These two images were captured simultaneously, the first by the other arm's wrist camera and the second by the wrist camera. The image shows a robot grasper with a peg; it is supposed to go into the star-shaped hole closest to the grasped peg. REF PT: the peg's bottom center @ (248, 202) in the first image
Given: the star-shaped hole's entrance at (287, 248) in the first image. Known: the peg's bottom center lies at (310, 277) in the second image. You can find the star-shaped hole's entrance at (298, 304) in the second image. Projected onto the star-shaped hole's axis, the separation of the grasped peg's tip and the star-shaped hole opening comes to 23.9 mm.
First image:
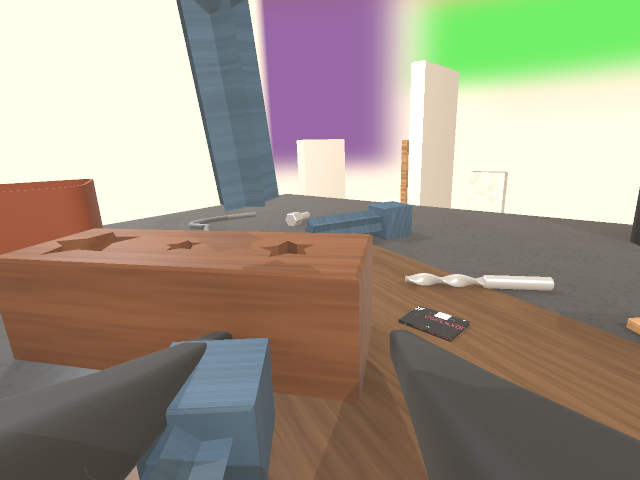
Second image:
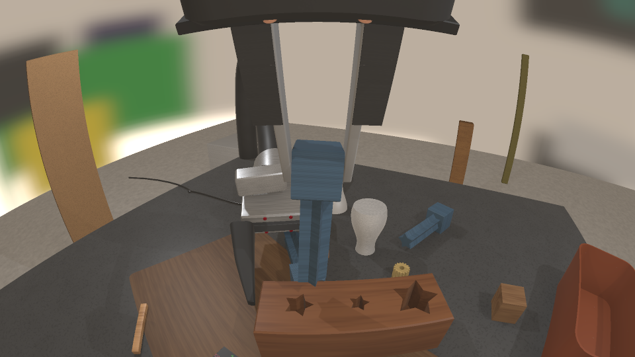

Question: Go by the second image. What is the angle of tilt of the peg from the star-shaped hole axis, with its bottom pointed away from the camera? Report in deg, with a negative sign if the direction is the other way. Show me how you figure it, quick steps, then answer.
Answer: If it were straight, the peg would be seen about 44° from end-on
It's seen about 50° from end-on
Its top leans 50 - 44 = 6° further from the camera, so its bottom points nearer to the camera
Answer: -6
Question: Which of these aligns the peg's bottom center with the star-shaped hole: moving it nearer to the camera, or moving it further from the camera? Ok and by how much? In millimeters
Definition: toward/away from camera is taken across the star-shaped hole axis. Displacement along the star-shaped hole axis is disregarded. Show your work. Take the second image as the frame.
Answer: The second image: bottom at (310, 277), star-shaped hole at (298, 304)
The first image: bottom at (248, 202), star-shaped hole at (287, 248)
Let g be the gap along the axis, d the offset away from the second image's camera, and s the offset to the right in the second image
s ≈ 12.6 mm
In the second image it looks 24.0 mm out along the axis: 0.63 g + 0.78 d - 0.03 s = 24.0
In the first image it looks 20.6 mm out along the axis: 0.96 g - 0.27 d + 0.08 s = 20.6
Solving: g = 23.8 mm, d = 12.0 mm
Answer: nearer, 12.0 mm
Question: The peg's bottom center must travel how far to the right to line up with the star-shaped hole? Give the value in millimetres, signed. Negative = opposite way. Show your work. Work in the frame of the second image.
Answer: Bottom at (310, 277), star-shaped hole at (298, 304)
Gap along the axis ≈ 23.9 mm
Pushed straight in, it lands at (311, 294)
Its miss has a component of 13.5 px to the right
Scale that way ≈ 1.08 px/mm
Offset = 13.5 / 1.08 = 12.5 mm
Answer: -12.5
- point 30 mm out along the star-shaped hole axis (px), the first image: (283, 185)
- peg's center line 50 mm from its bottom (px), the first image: (224, 75)
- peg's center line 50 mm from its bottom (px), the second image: (313, 229)
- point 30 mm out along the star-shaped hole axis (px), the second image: (296, 282)
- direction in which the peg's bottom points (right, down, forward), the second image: [-0.06, 0.95, 0.32]
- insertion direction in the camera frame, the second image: [0.00, 0.91, 0.41]
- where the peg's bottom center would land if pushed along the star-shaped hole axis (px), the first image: (253, 255)
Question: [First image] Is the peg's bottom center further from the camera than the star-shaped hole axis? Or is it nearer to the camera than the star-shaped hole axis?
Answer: nearer
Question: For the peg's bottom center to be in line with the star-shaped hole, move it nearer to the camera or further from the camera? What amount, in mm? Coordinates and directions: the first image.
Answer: further, 7.4 mm
